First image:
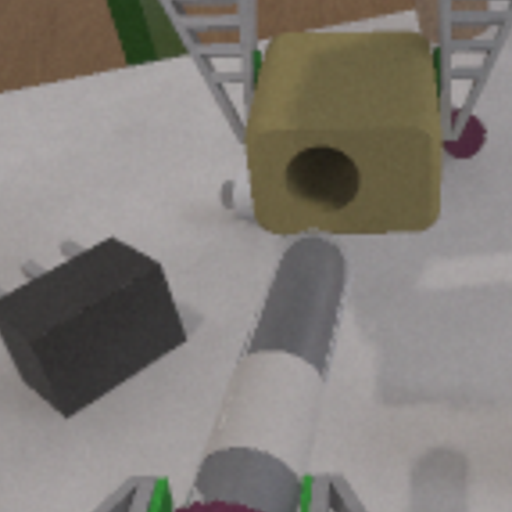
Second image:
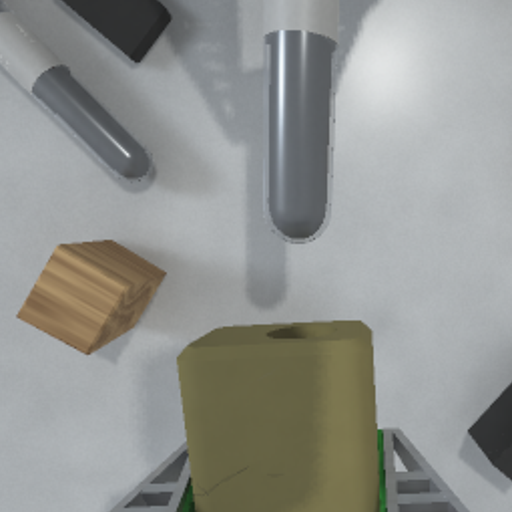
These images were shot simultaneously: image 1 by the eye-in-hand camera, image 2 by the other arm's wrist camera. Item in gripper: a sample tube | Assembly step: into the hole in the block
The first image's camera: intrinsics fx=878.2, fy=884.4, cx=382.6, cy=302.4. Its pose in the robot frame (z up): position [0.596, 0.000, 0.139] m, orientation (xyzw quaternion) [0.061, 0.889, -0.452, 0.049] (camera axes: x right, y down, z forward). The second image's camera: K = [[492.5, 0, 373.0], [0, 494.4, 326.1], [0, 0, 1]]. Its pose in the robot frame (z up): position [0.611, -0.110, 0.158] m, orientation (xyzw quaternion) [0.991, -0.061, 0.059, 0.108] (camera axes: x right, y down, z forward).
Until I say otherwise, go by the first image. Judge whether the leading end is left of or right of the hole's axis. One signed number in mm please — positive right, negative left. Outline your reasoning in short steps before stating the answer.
Leading end at (319, 248), hole at (322, 180)
Gap along the axis ≈ 15.4 mm
Pushed straight in, it lands at (324, 195)
Its miss has a component of 3.1 px right
Scale that way ≈ 6.06 px/mm
Offset = 3.1 / 6.06 = 0.5 mm
Answer: 0.5
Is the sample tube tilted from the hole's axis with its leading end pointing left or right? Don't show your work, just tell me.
Right
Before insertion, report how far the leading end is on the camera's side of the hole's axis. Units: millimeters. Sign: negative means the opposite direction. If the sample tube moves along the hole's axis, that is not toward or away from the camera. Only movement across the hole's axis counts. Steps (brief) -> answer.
The first image: leading end at (319, 248), hole at (322, 180)
The second image: leading end at (297, 243), hole at (302, 331)
Let g be the gap along the axis, d the offset away from the first image's camera, and s the offset to the right in the first image
s ≈ 0.5 mm
In the first image it looks 10.3 mm out along the axis: 0.51 g + 0.86 d = 10.3
In the second image it looks 15.6 mm out along the axis: 0.98 g + 0.17 d + 0.05 s = 15.6
Solving: g = 15.4 mm, d = 2.8 mm
Answer: -2.8
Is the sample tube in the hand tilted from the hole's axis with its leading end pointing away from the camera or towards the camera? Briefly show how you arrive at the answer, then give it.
If it were straight, the sample tube would be seen about 35° from end-on
It's seen about 34° from end-on
Its back end leans 35 - 34 = 1° towards the camera, so its leading end points away from the camera
Answer: Away
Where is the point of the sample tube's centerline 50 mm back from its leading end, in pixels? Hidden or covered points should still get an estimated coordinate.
(244, 499)
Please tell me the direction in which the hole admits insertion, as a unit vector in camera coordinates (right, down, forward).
[-0.01, -0.62, 0.78]
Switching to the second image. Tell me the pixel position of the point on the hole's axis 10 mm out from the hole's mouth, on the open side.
(297, 274)
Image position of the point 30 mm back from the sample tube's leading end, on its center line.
(301, 57)
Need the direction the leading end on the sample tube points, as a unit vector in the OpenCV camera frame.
[-0.06, 0.97, 0.22]
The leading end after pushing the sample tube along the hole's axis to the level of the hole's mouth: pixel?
(303, 328)
